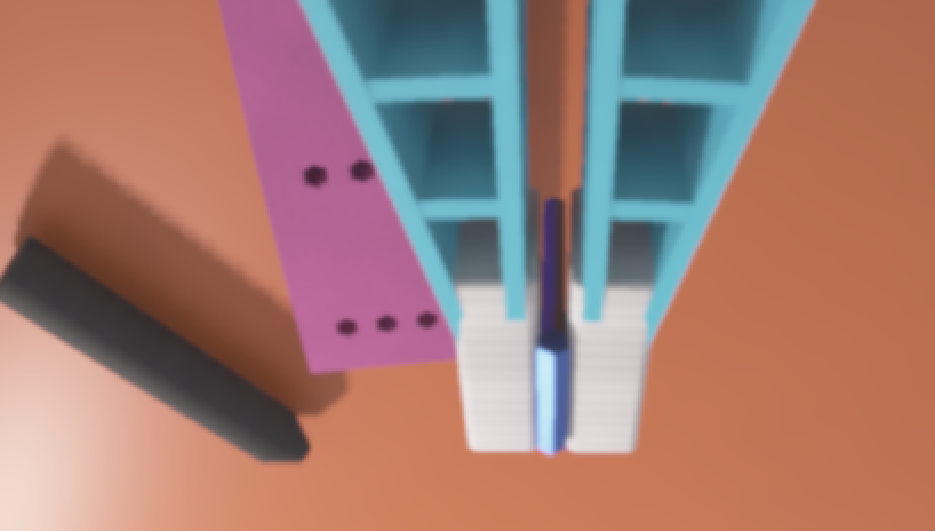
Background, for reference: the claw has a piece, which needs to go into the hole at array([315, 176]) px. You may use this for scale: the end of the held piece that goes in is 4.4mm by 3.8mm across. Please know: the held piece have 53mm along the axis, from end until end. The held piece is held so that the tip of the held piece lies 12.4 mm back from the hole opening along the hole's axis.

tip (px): [554, 205]
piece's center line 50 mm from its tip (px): [552, 427]
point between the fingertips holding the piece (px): [552, 400]
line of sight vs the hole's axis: 33 deg
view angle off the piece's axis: 37 deg
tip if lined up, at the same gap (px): [309, 213]
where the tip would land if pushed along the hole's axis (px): [547, 169]

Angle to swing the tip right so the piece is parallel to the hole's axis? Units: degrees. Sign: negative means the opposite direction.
-7

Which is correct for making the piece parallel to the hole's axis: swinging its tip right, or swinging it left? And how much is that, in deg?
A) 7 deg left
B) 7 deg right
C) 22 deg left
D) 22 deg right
A

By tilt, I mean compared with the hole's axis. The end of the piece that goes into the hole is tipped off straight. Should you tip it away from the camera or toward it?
away

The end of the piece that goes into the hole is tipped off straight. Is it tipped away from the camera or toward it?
toward
